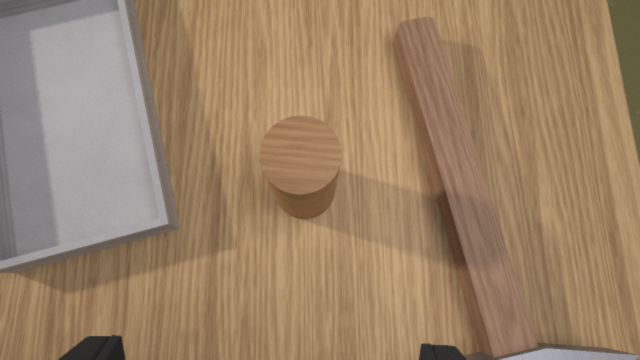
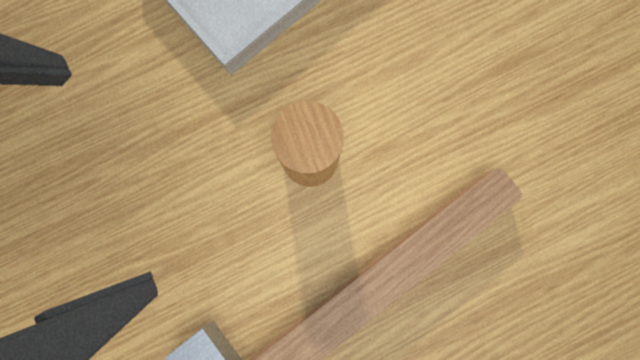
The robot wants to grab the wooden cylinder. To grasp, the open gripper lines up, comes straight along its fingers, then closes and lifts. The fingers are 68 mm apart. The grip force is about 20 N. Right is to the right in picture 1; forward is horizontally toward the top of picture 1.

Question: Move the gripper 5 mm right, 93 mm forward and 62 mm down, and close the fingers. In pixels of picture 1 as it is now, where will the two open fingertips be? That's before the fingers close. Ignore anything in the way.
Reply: (223, 92) and (383, 96)

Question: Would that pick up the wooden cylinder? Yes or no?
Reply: No

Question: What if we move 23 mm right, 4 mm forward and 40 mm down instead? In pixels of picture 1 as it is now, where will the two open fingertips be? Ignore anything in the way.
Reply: (249, 317) and (460, 322)

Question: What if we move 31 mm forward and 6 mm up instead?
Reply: (126, 208) and (418, 216)

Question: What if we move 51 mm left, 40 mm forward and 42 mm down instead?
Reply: (41, 207) and (237, 212)
